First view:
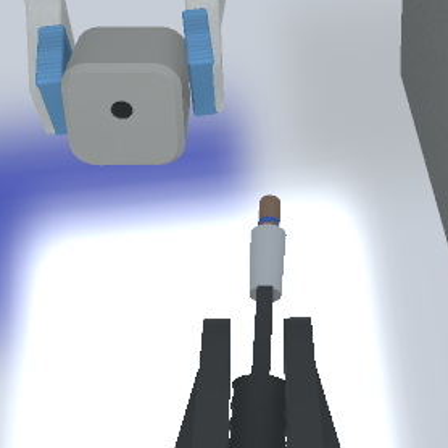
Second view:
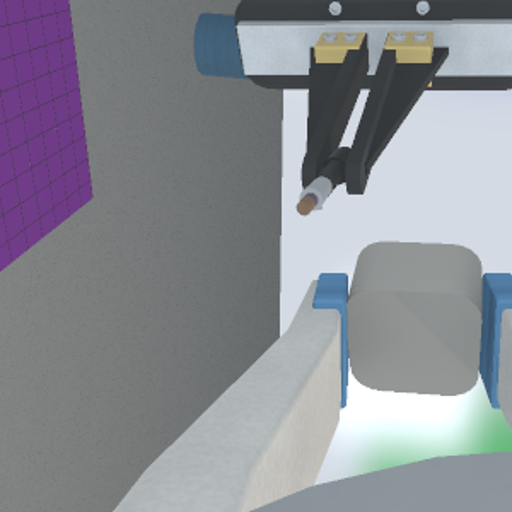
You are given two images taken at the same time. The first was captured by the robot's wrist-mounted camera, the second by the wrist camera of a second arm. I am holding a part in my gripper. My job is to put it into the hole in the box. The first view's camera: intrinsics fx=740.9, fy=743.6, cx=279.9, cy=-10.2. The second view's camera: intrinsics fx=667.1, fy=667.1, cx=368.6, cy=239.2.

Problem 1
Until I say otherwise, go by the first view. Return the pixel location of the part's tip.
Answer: (270, 200)
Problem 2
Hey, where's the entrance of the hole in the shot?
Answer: (121, 110)
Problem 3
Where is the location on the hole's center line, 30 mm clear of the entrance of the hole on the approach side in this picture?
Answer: (93, 216)
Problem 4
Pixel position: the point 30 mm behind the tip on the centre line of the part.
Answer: (260, 378)
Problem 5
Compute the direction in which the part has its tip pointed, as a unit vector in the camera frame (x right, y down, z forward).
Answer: [0.04, -0.65, 0.76]
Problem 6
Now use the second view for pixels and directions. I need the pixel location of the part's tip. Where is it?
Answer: (303, 208)
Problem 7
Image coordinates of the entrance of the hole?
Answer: (420, 280)
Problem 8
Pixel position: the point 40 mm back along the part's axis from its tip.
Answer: (343, 162)
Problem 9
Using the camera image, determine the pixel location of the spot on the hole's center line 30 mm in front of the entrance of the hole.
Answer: (430, 201)
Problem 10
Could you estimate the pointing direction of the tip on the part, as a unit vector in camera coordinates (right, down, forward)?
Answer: [-0.21, 0.39, -0.90]
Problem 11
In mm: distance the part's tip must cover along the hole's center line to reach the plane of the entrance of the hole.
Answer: 26 mm
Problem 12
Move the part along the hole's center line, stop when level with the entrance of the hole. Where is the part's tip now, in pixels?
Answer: (276, 276)
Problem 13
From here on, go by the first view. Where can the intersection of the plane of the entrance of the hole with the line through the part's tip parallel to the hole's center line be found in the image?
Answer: (268, 112)
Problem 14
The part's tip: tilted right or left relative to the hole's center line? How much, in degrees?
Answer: Right, 1.7 degrees
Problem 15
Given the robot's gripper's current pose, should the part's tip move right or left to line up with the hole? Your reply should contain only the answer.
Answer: Left
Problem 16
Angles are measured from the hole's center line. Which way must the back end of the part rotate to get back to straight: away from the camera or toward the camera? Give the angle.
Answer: Toward the camera, 13.3°
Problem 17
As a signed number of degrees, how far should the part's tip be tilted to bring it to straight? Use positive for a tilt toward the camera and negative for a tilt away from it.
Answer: -13.3°
